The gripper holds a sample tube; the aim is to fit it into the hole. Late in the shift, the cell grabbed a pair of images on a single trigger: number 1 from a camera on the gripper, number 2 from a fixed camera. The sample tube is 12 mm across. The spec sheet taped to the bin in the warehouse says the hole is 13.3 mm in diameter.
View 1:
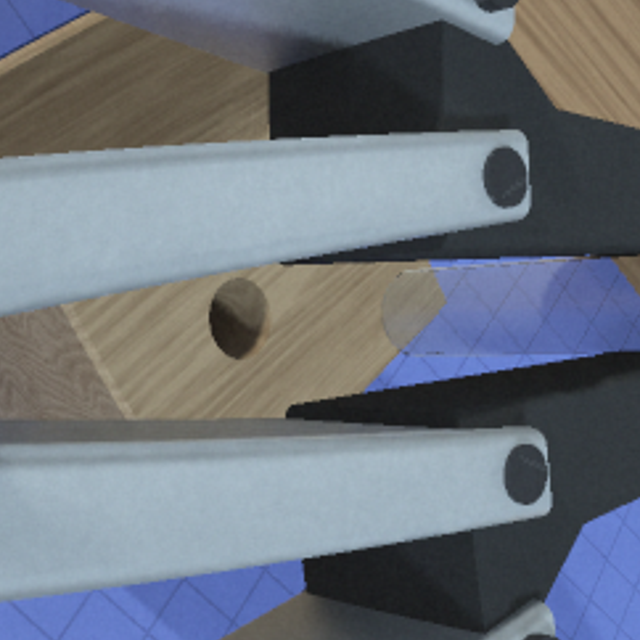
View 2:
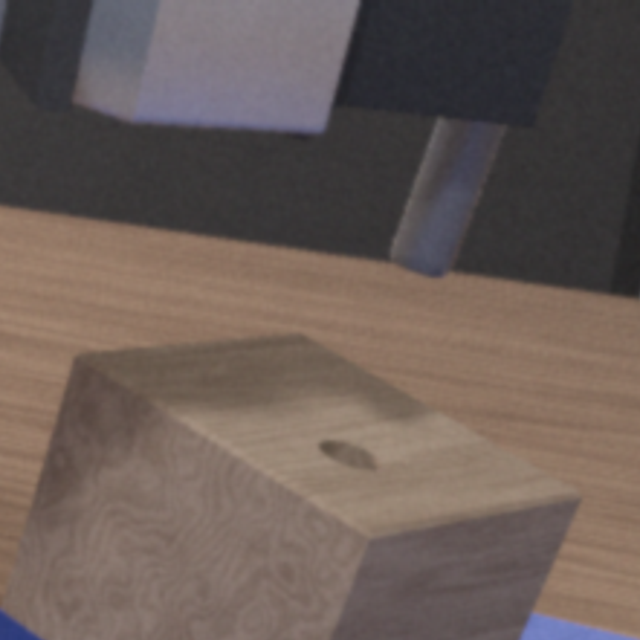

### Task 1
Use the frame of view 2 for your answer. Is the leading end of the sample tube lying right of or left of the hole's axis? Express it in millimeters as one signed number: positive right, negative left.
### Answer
-0.3

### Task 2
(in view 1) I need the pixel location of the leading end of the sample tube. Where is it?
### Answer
[408, 313]

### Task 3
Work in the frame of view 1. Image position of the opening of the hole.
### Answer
[240, 318]

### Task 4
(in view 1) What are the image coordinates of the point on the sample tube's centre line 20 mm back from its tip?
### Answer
[521, 308]

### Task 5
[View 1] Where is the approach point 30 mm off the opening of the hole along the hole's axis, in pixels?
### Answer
[365, 313]

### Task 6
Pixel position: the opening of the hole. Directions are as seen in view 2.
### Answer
[350, 455]

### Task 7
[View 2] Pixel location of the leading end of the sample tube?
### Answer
[418, 266]

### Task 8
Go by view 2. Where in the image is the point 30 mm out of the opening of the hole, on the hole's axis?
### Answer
[403, 312]

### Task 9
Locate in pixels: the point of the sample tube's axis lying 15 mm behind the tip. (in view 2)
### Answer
[447, 189]

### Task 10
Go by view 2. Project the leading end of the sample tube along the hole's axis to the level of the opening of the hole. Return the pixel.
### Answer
[348, 455]

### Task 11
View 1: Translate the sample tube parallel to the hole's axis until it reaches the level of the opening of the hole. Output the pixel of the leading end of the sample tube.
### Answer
[238, 320]
